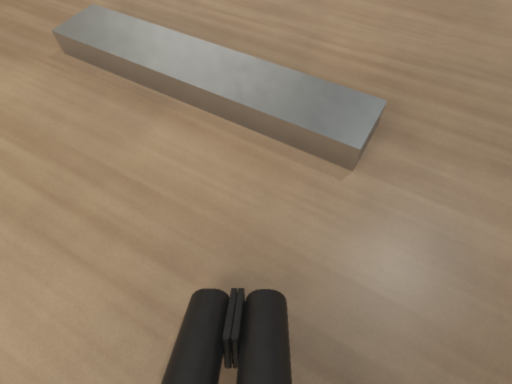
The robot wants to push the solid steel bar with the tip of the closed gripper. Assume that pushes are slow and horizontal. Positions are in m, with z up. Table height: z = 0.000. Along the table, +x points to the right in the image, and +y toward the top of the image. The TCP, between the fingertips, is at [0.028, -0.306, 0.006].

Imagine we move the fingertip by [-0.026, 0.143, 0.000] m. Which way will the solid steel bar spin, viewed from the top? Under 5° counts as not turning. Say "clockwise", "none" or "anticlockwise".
anticlockwise

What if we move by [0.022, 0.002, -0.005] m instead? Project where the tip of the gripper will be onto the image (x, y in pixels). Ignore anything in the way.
[310, 297]

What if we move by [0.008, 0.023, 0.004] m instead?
[262, 225]
